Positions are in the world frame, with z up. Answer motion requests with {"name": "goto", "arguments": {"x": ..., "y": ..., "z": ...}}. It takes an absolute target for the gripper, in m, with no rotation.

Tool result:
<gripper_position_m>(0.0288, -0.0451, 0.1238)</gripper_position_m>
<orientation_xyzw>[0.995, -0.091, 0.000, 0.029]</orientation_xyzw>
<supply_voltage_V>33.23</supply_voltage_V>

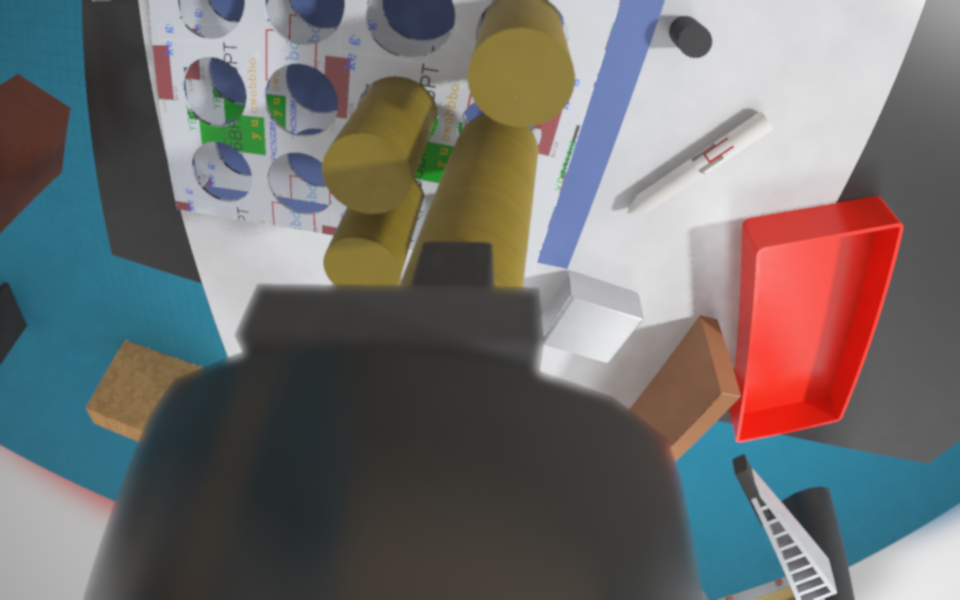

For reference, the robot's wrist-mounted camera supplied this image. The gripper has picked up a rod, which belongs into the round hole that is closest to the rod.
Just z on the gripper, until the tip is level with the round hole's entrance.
{"name": "goto", "arguments": {"x": 0.0288, "y": -0.0451, "z": 0.1057}}
